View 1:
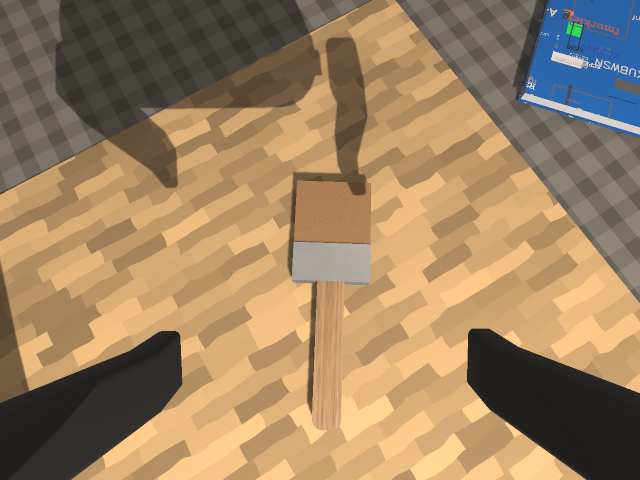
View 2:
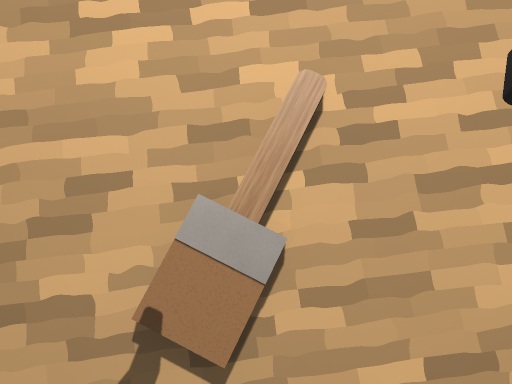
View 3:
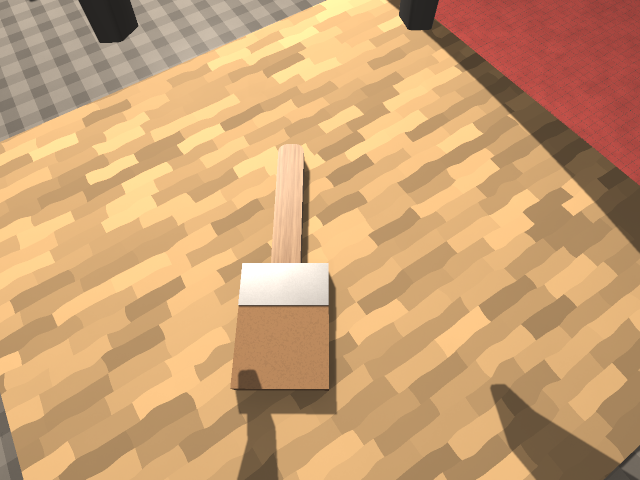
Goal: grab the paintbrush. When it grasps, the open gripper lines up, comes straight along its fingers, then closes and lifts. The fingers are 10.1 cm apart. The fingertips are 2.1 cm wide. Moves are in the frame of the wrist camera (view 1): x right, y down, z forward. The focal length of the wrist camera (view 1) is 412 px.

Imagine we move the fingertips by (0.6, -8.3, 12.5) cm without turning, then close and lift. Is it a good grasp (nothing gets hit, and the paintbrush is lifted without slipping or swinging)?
No

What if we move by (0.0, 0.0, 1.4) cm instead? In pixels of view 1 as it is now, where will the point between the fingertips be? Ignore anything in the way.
(323, 348)

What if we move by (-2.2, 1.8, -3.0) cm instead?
(246, 452)

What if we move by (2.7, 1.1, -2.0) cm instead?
(414, 412)

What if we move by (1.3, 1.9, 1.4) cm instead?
(358, 396)
